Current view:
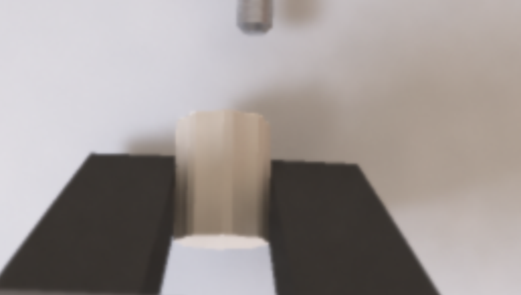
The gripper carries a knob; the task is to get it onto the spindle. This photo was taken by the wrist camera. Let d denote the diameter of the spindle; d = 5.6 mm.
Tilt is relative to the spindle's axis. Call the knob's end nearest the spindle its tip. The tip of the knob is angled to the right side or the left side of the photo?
It is angled to the left side.

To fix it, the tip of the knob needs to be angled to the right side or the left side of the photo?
It needs to be angled to the right side.

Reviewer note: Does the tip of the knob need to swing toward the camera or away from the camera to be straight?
The tip needs to swing 9.4° toward the camera.

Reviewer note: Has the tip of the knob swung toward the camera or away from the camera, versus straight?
The tip has swung 9.4° away from the camera.
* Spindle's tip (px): [254, 33]
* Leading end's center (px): [223, 122]
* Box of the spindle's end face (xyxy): [243, 30, 265, 35]
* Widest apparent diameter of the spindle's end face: 22 px
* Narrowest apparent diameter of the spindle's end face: 5 px
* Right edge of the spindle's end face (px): [265, 33]
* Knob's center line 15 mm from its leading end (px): [221, 219]
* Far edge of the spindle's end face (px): [253, 35]
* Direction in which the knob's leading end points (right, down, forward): [0.01, -0.99, 0.11]
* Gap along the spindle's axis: 14 mm
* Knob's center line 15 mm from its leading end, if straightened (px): [219, 221]
